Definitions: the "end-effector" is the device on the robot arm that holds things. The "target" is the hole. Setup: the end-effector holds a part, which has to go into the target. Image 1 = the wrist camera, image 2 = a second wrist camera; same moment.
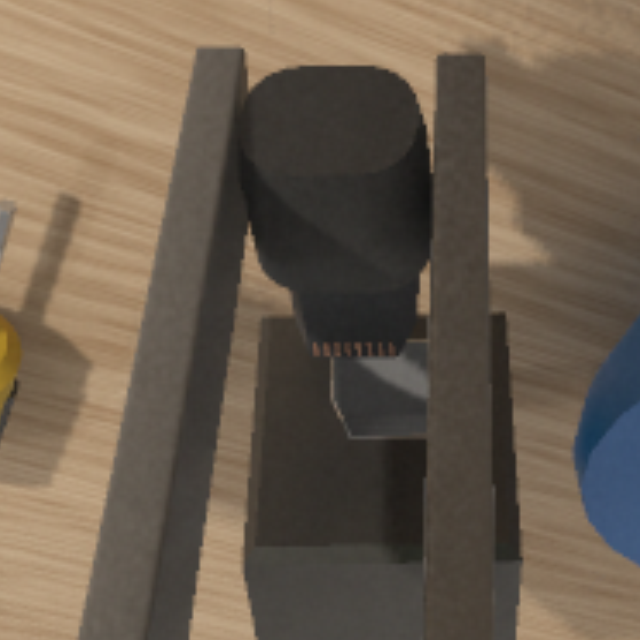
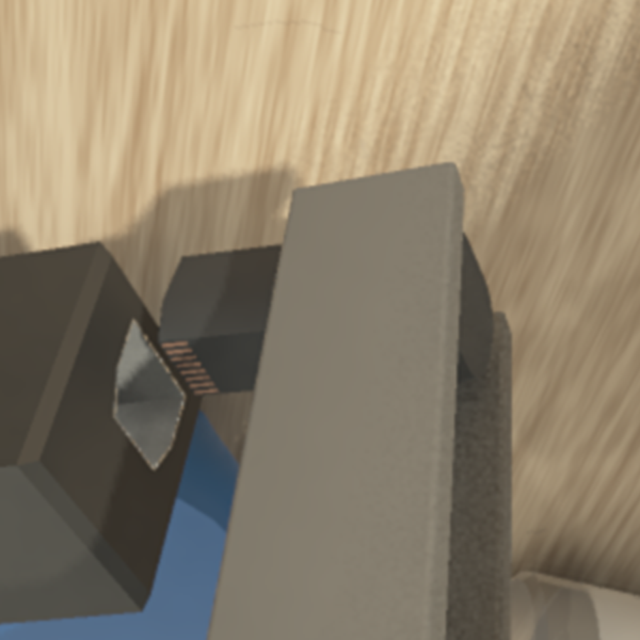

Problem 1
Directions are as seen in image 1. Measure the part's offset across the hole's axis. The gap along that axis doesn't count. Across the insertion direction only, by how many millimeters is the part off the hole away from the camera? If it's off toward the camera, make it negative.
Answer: +7 mm
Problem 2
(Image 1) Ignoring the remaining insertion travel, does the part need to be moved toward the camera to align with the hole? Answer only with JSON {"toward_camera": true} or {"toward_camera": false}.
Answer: {"toward_camera": true}
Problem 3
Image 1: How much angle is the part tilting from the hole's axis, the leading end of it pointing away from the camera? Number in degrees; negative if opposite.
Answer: 4
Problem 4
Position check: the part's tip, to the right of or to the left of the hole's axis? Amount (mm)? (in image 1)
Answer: 5 mm left
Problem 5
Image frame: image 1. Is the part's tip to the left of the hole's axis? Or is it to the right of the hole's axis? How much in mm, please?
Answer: 5 mm left
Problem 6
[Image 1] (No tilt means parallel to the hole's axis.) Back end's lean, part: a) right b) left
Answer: b
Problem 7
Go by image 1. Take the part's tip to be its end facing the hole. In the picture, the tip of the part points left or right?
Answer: right
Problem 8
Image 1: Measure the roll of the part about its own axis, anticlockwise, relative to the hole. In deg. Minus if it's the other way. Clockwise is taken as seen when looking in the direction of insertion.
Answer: -2
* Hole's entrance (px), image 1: (397, 387)
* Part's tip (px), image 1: (357, 312)
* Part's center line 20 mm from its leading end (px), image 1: (343, 221)
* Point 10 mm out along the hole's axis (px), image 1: (396, 341)
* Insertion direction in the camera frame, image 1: [0.01, 0.71, 0.70]
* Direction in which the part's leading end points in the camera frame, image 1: [0.05, 0.65, 0.75]
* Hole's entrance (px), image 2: (147, 400)
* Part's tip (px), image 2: (190, 332)
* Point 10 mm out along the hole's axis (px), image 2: (216, 391)
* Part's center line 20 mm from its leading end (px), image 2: (328, 317)
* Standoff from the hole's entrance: 7 mm
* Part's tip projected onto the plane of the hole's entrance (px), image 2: (143, 338)
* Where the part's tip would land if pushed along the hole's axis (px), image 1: (359, 344)
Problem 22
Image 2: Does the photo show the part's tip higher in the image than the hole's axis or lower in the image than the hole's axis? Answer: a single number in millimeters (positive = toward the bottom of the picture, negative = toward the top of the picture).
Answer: -8
